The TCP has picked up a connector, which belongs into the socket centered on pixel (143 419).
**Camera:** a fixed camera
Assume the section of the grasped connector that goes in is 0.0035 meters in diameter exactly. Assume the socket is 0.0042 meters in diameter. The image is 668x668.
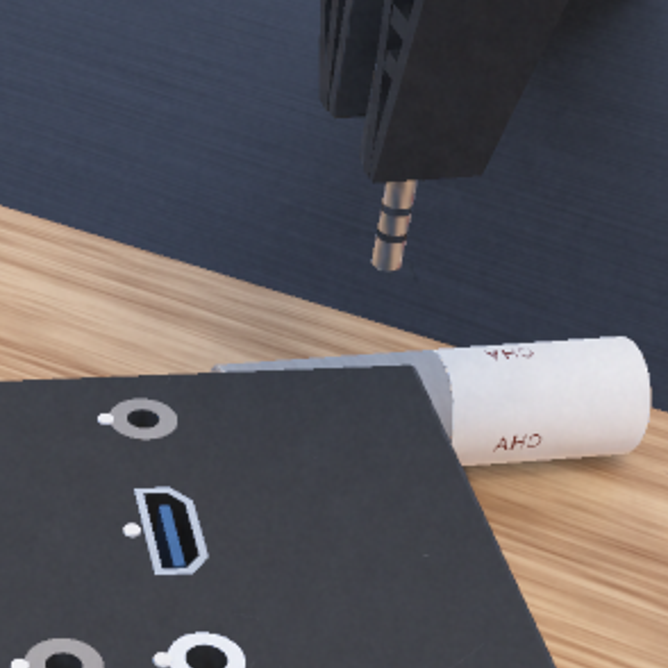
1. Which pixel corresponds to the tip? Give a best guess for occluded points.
[385, 266]
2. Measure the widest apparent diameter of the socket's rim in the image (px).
33
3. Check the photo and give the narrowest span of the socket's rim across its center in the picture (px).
19
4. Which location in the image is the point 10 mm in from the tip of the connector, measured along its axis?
[399, 192]
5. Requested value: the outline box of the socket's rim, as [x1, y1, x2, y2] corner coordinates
[127, 409, 159, 428]
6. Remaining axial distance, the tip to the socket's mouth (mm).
22.6 mm
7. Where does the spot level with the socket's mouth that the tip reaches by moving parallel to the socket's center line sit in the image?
[355, 418]
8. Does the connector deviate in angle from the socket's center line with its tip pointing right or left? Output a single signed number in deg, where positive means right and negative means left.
0
